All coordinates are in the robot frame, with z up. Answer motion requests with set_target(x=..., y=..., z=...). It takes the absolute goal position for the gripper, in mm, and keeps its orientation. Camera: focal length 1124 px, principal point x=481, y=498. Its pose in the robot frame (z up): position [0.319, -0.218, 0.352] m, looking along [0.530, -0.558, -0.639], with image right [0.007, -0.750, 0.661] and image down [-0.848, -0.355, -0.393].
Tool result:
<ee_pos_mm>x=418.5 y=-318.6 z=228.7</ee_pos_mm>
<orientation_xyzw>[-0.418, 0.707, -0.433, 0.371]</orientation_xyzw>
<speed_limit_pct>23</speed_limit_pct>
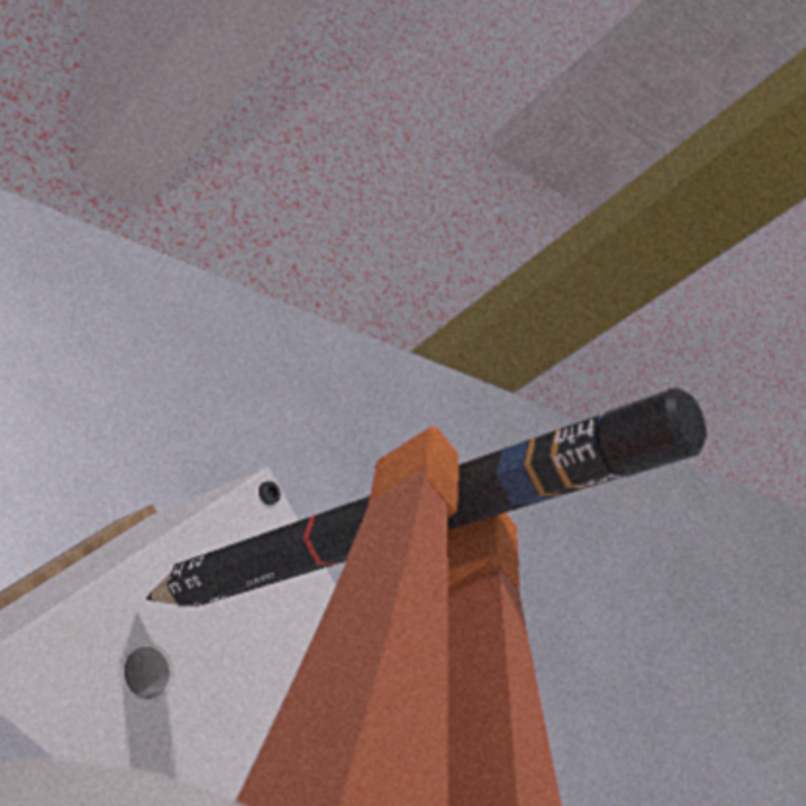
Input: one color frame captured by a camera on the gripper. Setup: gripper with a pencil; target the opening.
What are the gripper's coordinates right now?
x=418.5 y=-318.6 z=228.7
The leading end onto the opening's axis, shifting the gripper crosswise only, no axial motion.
set_target(x=405.1, y=-325.3, z=226.3)
